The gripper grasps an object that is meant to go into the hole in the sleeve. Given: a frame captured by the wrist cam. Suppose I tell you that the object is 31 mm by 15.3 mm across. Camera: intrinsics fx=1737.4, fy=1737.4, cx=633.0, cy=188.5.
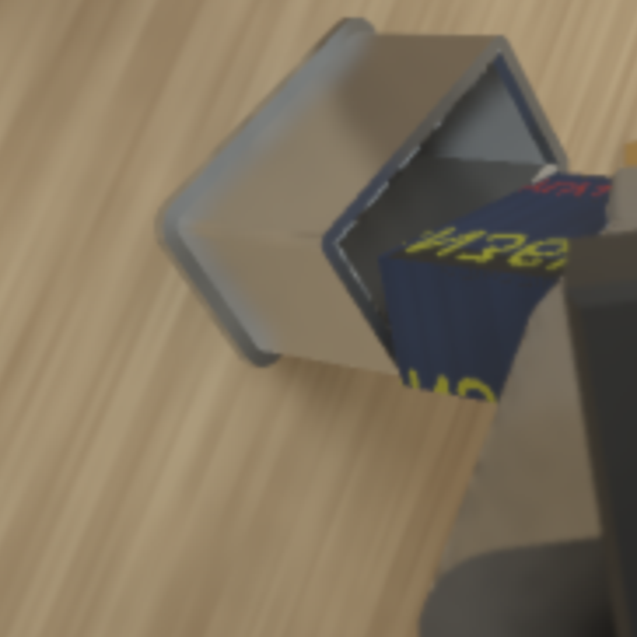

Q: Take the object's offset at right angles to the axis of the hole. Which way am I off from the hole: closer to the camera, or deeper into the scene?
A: Deeper into the scene.
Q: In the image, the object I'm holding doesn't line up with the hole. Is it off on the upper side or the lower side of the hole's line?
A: lower
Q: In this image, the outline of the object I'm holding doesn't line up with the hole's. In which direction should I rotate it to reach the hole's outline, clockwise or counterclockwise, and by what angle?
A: Counterclockwise, 24°.
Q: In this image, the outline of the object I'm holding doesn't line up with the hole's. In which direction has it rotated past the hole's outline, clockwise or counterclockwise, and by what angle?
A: Clockwise, 24°.
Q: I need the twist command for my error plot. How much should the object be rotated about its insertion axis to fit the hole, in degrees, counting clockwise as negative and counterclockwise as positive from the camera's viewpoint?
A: 24°
